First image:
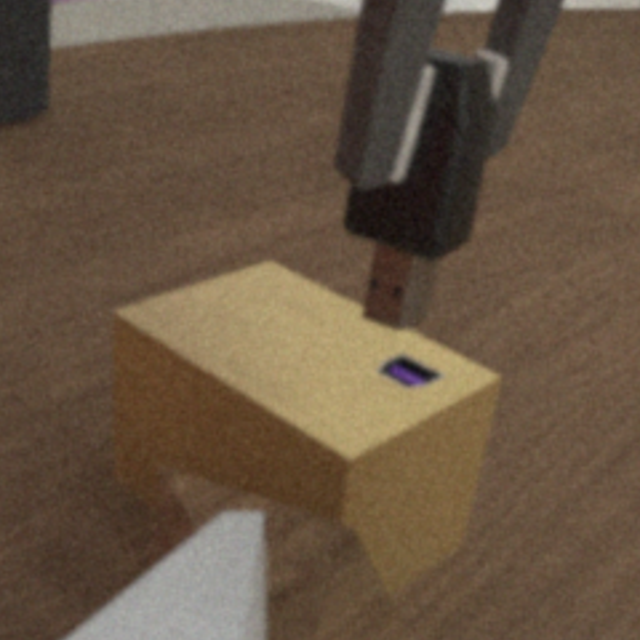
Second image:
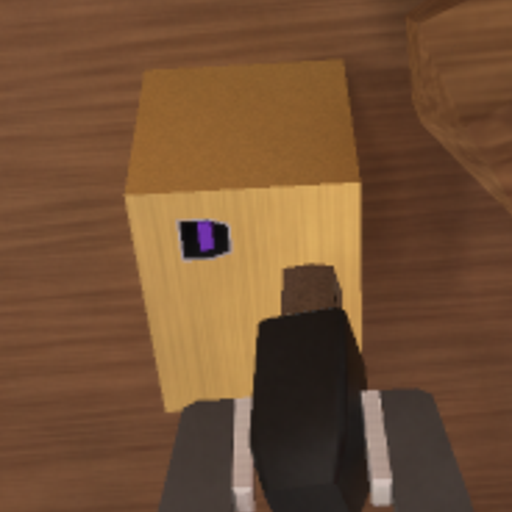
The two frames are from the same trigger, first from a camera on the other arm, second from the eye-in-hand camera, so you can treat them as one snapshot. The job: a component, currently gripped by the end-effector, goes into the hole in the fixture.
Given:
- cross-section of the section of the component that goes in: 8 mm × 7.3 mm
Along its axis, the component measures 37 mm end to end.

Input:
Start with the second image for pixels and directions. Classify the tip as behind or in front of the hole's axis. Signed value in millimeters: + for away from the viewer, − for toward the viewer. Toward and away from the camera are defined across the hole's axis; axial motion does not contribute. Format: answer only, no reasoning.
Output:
-8.8
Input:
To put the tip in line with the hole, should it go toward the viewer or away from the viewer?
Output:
Away
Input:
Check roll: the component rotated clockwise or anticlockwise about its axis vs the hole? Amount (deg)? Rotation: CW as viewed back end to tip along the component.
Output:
13° anticlockwise
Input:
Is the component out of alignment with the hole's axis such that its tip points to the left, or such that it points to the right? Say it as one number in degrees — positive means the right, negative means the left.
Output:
4
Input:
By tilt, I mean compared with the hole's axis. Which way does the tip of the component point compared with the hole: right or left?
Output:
Right
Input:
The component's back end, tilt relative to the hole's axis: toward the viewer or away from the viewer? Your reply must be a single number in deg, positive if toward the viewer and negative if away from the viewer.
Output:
0
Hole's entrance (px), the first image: (408, 372)
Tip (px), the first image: (390, 318)
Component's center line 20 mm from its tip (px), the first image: (416, 181)
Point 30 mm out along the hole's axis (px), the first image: (435, 201)
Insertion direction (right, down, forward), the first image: [-0.09, 0.86, 0.50]
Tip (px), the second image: (313, 281)
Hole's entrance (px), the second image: (205, 239)
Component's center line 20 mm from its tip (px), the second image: (312, 392)
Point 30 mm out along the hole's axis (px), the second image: (197, 384)
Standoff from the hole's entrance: 18.4 mm
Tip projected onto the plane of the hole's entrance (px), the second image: (308, 199)
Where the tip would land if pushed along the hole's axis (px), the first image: (373, 429)
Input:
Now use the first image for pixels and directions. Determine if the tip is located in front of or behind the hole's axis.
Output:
In front
